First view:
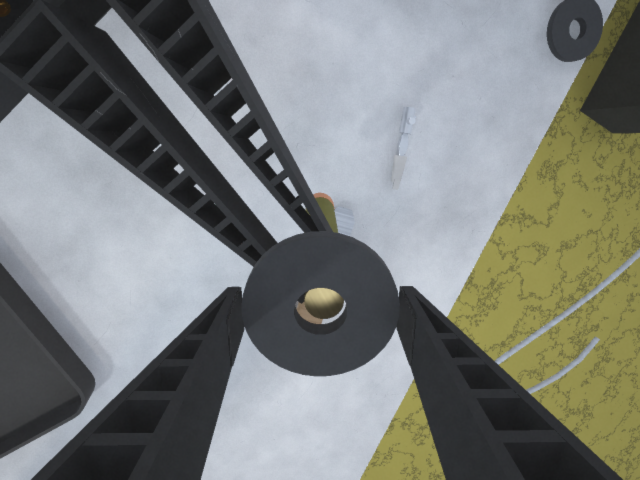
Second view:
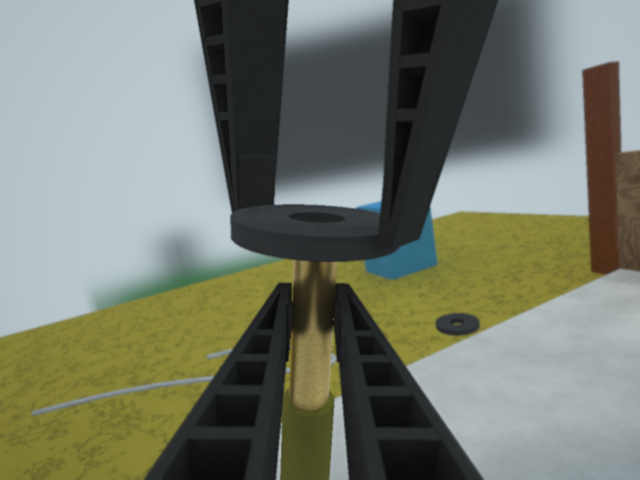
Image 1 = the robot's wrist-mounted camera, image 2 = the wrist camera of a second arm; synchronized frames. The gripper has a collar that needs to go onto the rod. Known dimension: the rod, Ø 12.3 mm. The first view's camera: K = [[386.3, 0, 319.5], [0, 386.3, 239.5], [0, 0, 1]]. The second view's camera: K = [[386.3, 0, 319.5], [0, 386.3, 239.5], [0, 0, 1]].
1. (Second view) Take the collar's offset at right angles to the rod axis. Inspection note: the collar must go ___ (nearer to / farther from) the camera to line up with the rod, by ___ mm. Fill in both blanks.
Farther from, 2.3 mm
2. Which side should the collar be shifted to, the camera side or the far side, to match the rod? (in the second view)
The far side, 2.3 mm.
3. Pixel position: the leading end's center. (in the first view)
(320, 302)
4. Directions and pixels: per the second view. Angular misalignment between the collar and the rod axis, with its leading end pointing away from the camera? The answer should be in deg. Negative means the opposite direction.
0
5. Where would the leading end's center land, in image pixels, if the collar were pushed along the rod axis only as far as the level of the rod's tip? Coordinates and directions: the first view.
(320, 296)
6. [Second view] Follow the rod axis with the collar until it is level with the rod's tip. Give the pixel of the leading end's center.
(315, 250)
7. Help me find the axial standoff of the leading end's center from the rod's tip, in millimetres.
3.5
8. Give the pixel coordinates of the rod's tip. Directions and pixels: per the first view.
(324, 301)
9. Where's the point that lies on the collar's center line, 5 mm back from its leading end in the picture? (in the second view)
(316, 219)
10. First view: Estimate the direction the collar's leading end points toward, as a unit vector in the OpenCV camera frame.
[-0.01, -0.34, 0.94]
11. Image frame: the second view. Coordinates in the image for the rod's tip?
(316, 248)
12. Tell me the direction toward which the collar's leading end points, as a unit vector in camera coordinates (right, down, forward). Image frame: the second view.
[-0.05, 0.97, 0.24]
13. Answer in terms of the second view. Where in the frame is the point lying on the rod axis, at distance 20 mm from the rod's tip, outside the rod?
(319, 176)
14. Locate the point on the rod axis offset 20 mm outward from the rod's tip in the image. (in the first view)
(325, 339)
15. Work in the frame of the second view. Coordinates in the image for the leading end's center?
(315, 237)
